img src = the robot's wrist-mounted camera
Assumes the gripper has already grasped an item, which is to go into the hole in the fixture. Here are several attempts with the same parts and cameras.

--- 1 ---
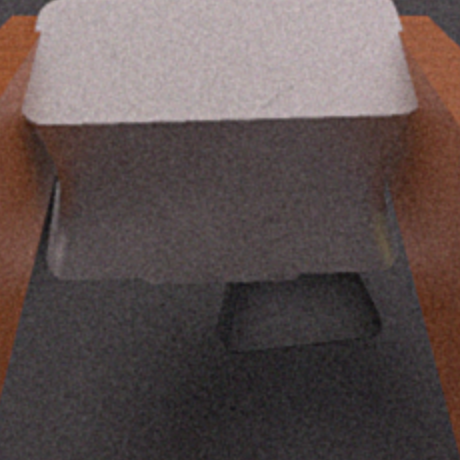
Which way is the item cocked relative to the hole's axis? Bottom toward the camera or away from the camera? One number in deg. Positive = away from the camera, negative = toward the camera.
0

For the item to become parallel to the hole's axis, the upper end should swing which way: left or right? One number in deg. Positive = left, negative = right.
9

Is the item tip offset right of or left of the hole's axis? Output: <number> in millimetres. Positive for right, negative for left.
-6.6

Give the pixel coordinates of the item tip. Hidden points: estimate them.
(220, 238)

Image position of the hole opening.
(295, 289)

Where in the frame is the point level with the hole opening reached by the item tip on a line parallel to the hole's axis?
(237, 300)

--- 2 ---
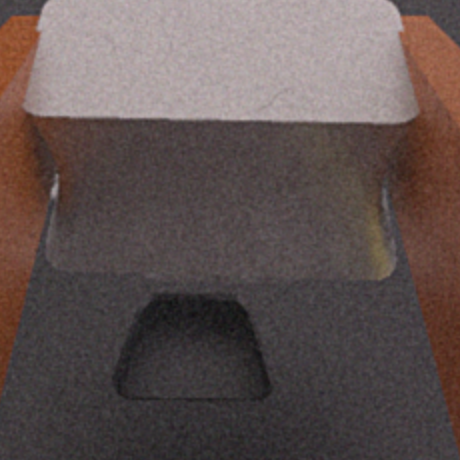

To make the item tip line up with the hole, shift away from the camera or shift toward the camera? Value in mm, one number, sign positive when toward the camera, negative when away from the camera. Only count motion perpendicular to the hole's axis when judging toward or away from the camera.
-0.7

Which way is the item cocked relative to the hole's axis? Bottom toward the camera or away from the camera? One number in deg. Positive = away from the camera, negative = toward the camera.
0

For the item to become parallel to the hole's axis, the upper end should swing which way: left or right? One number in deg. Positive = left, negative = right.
0

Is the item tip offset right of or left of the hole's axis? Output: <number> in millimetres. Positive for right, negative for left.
3.2

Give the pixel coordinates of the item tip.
(220, 238)

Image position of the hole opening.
(193, 343)

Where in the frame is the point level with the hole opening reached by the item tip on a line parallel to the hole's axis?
(221, 349)

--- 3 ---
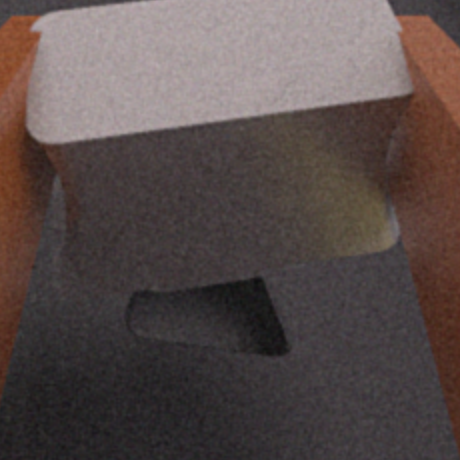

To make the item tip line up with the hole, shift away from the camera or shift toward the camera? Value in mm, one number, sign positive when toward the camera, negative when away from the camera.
-1.7

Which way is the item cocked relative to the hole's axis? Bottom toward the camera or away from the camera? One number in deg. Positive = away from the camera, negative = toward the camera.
11

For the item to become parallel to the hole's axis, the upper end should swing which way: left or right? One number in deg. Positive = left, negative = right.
-11

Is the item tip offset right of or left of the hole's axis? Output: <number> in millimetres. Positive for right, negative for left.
-0.5

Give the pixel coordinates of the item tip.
(220, 238)

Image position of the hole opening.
(208, 295)

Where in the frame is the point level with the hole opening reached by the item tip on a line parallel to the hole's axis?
(199, 306)

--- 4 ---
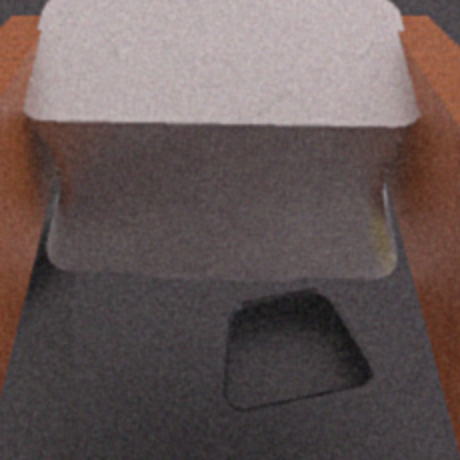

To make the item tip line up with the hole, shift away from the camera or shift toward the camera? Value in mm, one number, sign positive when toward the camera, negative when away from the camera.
-2.1

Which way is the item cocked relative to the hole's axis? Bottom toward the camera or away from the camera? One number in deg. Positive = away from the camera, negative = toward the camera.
-2

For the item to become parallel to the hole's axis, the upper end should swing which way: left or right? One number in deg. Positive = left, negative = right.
-1

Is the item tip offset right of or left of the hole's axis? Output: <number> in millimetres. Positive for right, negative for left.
-8.6

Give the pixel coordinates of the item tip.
(221, 236)

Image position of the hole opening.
(290, 343)

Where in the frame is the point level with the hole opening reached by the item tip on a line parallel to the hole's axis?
(219, 352)

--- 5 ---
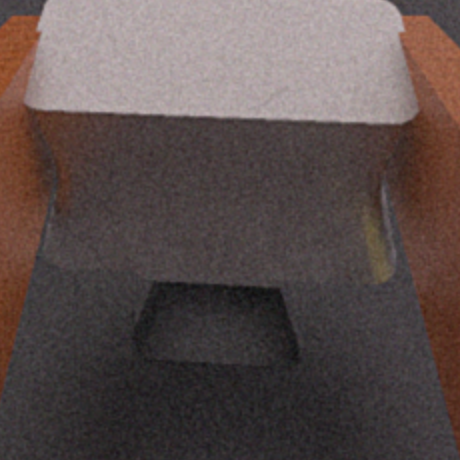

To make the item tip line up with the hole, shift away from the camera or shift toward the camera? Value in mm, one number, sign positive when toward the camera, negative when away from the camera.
0.5

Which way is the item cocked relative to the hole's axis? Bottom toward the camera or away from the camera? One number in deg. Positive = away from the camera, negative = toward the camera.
0

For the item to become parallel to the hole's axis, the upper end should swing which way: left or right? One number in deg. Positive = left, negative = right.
0

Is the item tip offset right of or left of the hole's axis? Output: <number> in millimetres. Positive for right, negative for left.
0.2

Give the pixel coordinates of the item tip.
(219, 240)

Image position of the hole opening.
(218, 307)

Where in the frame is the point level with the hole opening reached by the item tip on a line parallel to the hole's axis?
(220, 302)

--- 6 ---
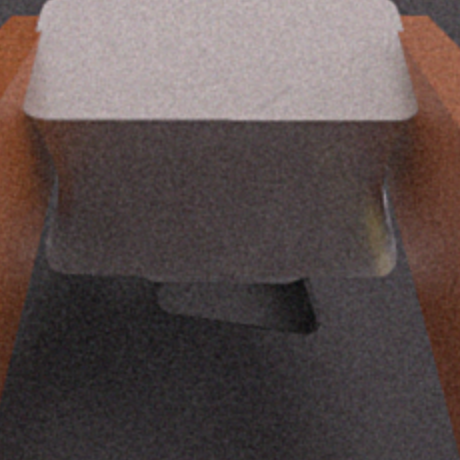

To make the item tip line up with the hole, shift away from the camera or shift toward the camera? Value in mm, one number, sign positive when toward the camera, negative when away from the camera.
-2.3

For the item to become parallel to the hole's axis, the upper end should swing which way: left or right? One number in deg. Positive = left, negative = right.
-10

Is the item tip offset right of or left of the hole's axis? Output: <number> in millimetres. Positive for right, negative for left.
-2.7

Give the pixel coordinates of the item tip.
(220, 238)

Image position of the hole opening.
(237, 269)

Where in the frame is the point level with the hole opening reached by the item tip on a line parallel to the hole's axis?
(208, 278)

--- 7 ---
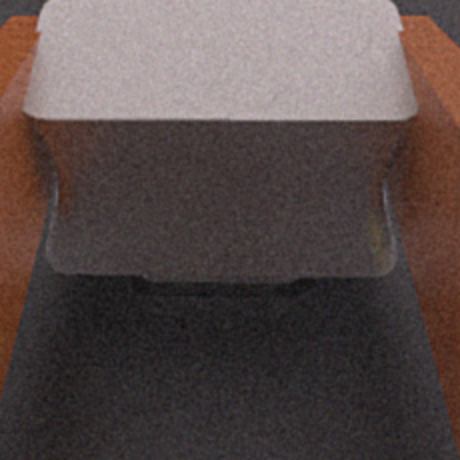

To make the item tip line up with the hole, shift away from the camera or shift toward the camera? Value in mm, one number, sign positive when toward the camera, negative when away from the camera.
0.0

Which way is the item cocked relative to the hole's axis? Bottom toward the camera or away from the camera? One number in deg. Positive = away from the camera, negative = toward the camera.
0

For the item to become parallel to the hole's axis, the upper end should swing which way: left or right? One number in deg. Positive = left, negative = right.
0

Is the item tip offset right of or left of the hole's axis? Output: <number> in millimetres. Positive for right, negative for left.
0.0

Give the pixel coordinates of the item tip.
(220, 238)

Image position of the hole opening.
(220, 239)

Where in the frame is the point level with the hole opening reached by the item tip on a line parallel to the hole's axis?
(220, 239)

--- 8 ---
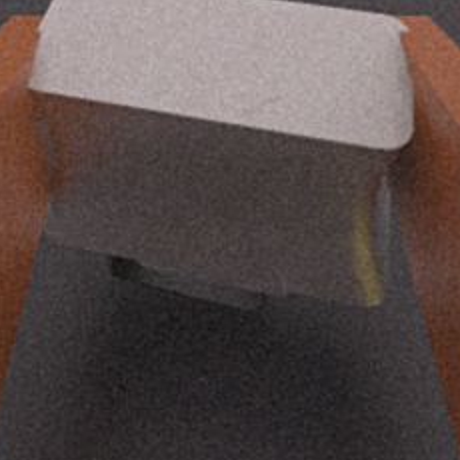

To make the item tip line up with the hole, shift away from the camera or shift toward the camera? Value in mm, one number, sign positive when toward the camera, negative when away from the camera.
-4.1

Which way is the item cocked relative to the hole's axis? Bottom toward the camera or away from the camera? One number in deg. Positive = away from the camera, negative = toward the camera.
0

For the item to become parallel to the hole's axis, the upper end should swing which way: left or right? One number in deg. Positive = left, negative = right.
0

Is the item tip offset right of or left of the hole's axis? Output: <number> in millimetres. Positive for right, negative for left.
2.7

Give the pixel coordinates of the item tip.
(219, 238)

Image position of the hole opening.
(195, 243)

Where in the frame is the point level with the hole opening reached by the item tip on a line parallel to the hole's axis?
(219, 279)
